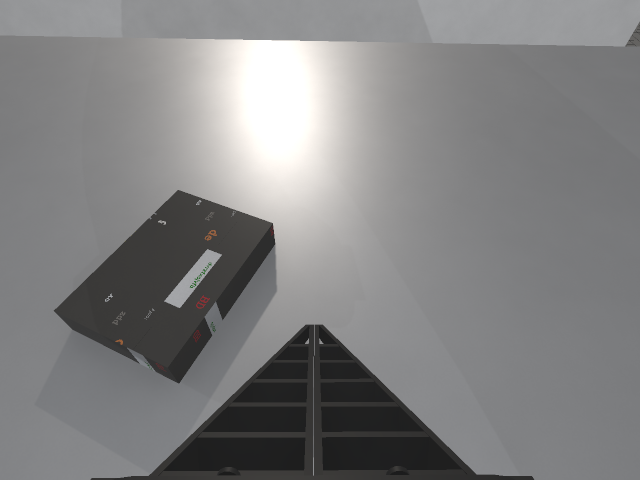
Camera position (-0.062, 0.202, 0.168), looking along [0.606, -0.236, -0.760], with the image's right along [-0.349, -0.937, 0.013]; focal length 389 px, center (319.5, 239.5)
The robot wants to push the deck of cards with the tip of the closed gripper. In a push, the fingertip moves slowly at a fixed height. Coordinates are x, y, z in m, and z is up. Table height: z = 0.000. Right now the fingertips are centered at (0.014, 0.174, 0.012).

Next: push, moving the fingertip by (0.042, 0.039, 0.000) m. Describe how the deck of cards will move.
It slides along with almost no turn.
